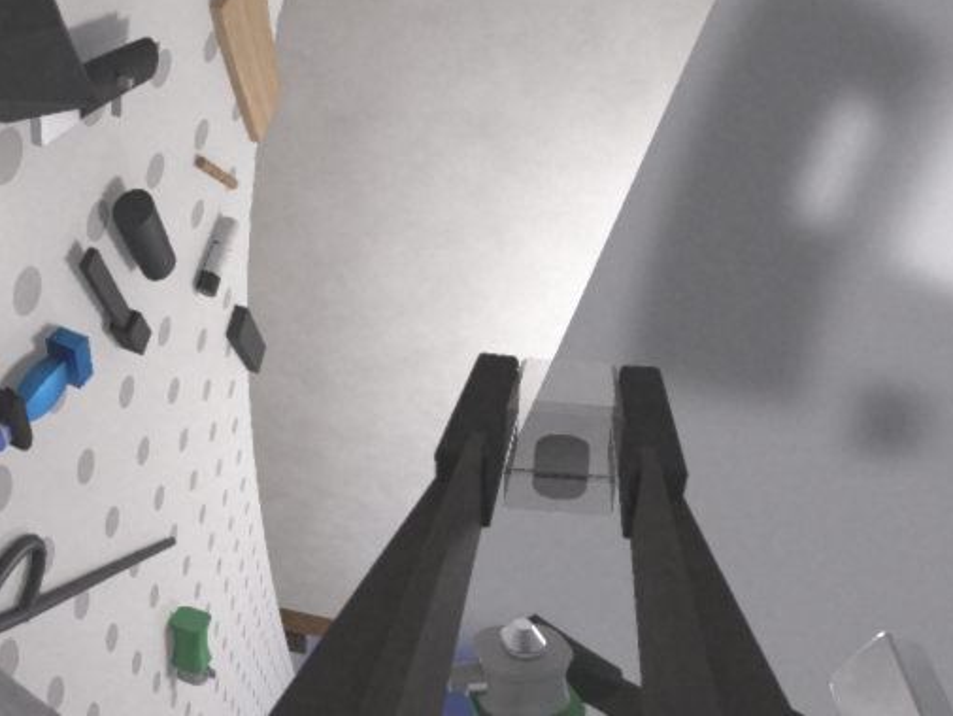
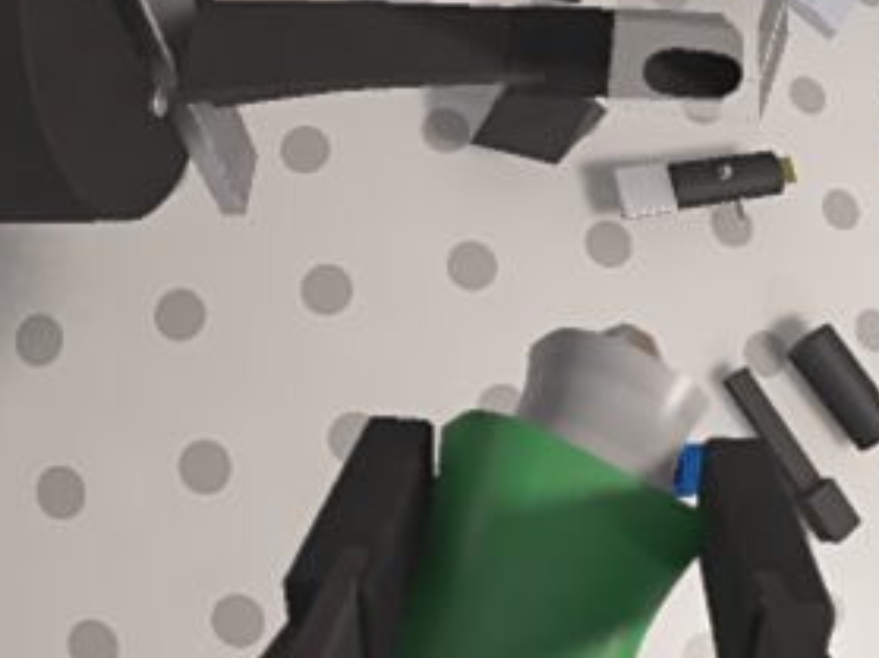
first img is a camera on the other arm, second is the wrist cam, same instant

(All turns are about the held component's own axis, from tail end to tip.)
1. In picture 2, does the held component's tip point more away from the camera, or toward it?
away
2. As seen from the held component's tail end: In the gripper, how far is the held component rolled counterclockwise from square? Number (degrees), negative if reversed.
-23
